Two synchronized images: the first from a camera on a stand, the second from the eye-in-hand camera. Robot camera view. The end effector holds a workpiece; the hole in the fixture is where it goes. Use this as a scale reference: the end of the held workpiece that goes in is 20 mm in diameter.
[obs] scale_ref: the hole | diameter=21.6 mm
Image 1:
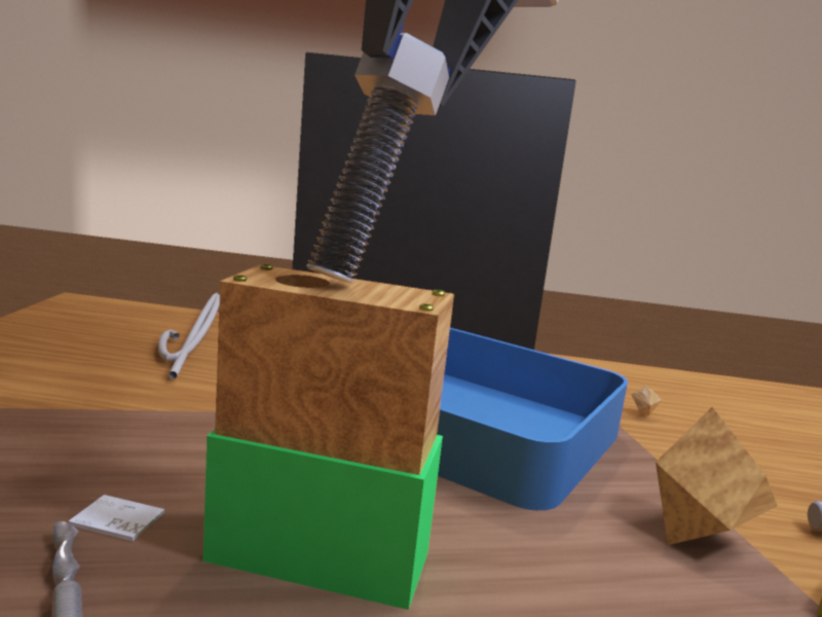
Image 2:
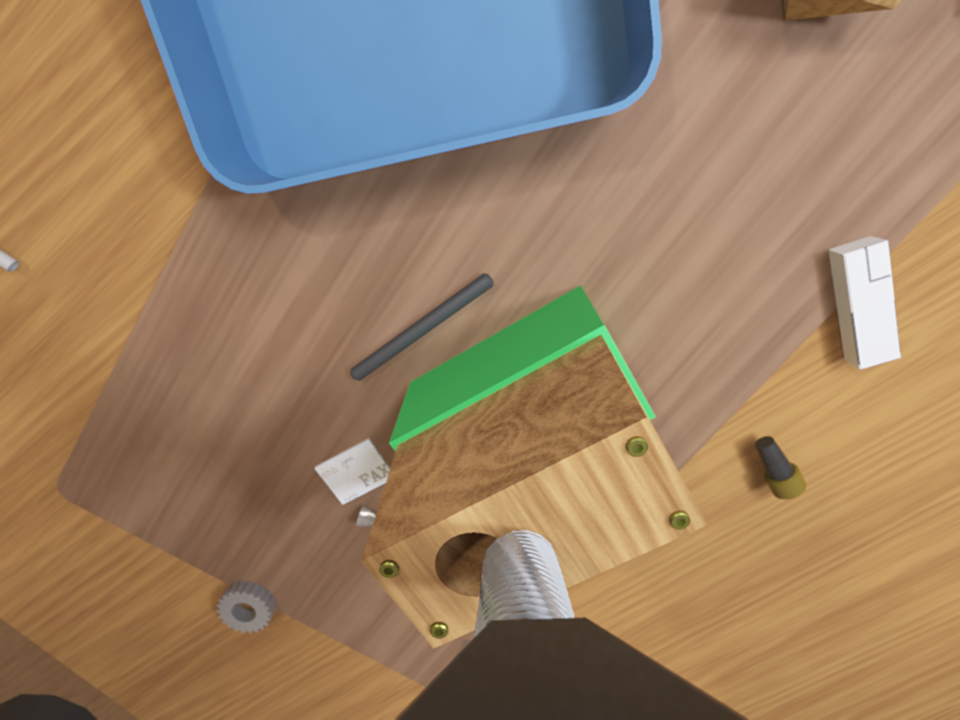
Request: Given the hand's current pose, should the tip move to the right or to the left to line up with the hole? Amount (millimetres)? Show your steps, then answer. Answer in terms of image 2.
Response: Tip at (520, 567), hole at (474, 565)
Gap along the axis ≈ 4.5 mm
Pushed straight in, it lands at (520, 555)
Its miss has a component of 45.5 px to the right
Scale that way ≈ 3.74 px/mm
Offset = 45.5 / 3.74 = 12.2 mm
Final answer: 12.2 mm left
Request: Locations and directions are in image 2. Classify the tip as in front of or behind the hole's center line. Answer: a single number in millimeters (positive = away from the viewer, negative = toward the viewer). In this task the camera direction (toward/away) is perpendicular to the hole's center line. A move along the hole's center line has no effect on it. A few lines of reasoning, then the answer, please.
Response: Image 2: tip at (520, 567), hole at (474, 565)
Image 1: tip at (329, 275), hole at (302, 281)
Let g be the gap along the axis, d the offset away from image 2's camera, and s the offset to the right in image 2
s ≈ 12.2 mm
In image 2 it looks 0.0 mm out along the axis: 0.65 g + 0.76 d - 0.04 s = 0.0
In image 1 it looks 2.7 mm out along the axis: 0.97 g - 0.15 d - 0.18 s = 2.7
Solving: g = 4.5 mm, d = -3.2 mm
Final answer: -3.2
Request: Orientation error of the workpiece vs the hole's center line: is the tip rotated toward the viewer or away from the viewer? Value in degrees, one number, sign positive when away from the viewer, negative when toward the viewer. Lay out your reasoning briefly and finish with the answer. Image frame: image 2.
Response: If it were straight, the workpiece would be seen about 41° from end-on
It's seen about 18° from end-on
Its back end leans 41 - 18 = 23° toward the viewer, so its tip points away from the viewer
Final answer: 23
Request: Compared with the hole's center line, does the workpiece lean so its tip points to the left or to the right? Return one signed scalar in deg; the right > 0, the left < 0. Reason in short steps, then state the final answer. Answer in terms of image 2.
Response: Tip at (520, 567)
30 mm back along its center line: (524, 615)
If it were straight, that would be at (527, 666)
The difference has a component of 2.8 px to the left
At about 4.8 px/mm, that's 2.8 / 4.8 = 0.6 mm
Its back end leans asin(0.6 / 30) = 1° that way, so its tip points to the right
Final answer: 1
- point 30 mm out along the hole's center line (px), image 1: (307, 205)
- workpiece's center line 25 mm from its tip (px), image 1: (351, 215)
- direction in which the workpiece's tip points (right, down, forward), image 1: [-0.34, 0.94, -0.05]
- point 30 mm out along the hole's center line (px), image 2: (470, 659)
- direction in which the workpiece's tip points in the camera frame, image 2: [0.05, 0.02, 1.00]
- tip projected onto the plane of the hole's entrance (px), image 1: (328, 287)
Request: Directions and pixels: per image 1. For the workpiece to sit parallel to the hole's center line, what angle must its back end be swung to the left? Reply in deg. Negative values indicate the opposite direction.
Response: 16
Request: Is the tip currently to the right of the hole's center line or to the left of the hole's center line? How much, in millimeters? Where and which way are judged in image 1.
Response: 10.4 mm right
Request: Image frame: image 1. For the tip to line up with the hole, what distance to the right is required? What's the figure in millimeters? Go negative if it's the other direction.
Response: -10.4
